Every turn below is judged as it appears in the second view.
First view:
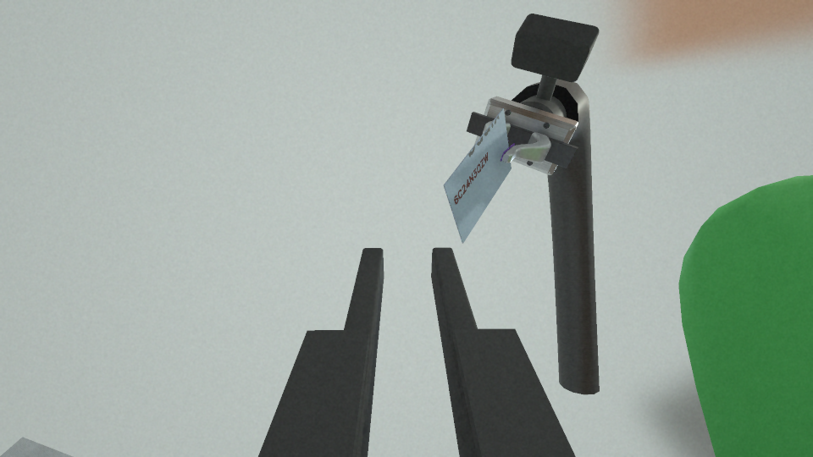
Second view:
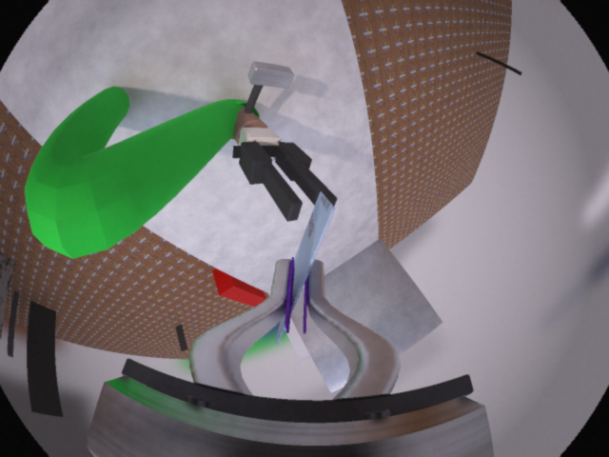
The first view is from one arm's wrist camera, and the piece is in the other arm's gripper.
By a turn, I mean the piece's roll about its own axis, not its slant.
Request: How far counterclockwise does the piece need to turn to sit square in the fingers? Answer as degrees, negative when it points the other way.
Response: 20
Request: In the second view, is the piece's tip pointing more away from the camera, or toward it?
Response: away
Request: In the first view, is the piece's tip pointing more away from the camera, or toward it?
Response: toward
